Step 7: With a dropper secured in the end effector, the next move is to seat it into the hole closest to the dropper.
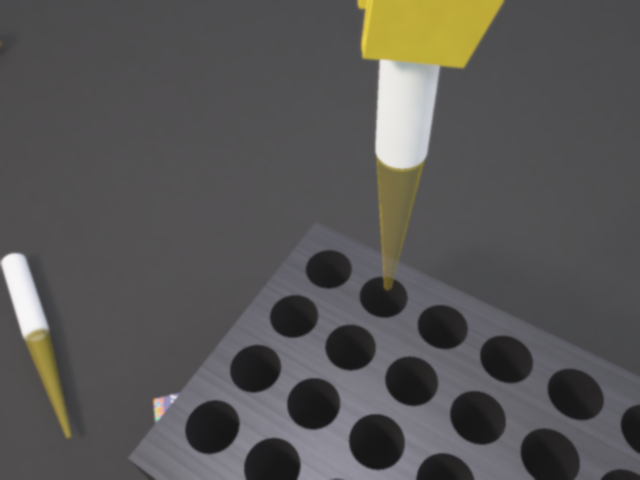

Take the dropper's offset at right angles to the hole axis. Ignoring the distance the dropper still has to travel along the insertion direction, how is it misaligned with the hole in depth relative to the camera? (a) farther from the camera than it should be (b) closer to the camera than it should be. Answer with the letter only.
b
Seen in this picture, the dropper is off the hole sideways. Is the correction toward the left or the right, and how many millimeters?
Toward the left, 0.8 mm
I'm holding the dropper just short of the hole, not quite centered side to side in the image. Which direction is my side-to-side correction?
Leftward.
